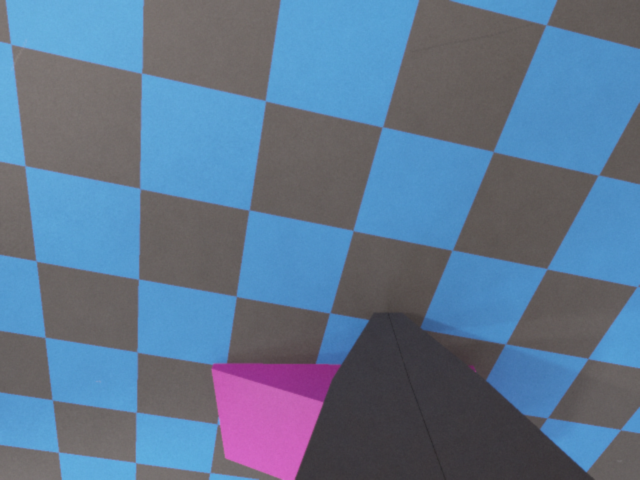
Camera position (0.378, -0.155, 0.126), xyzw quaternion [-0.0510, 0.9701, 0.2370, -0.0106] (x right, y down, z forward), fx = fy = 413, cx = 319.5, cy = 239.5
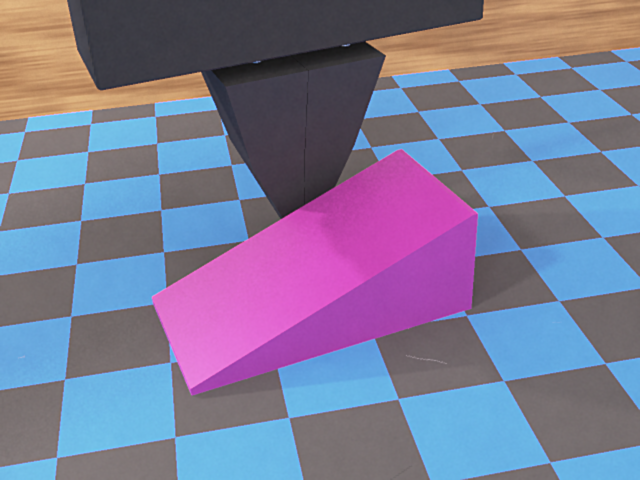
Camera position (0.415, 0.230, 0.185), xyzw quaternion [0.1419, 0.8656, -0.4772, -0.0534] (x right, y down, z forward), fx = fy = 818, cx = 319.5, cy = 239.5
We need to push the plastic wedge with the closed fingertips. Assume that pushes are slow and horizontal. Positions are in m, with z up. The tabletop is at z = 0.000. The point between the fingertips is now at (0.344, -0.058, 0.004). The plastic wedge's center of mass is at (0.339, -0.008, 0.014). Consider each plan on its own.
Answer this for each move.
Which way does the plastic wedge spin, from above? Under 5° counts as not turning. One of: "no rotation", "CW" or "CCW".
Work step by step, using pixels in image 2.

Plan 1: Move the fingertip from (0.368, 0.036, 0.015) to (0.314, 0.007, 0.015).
Center of mass: (345, 265)
Path: (303, 355) to (423, 271)
Looking along the push, its line passes 0.025 m right of the center of mass.
Pushing on the right turns it counterclockwise.
Answer: CCW

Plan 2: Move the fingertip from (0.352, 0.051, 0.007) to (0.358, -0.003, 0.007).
Center of mass: (345, 265)
Path: (366, 392) to (301, 298)
Looking along the push, its line passes 0.019 m left of the center of mass.
Pushing on the left turns it clockwise.
Answer: CW

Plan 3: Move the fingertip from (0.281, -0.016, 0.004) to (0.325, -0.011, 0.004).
Center of mass: (345, 265)
Path: (476, 245) to (377, 275)
Looking along the push, its line passes 0.001 m right of the center of mass.
That leaves almost no lever to turn it.
Answer: no rotation

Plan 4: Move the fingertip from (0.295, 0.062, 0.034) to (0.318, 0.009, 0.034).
Center of mass: (345, 265)
Path: (557, 305) to (417, 231)
Looking along the push, its line passes 0.013 m right of the center of mass.
Pushing on the right turns it counterclockwise.
Answer: CCW
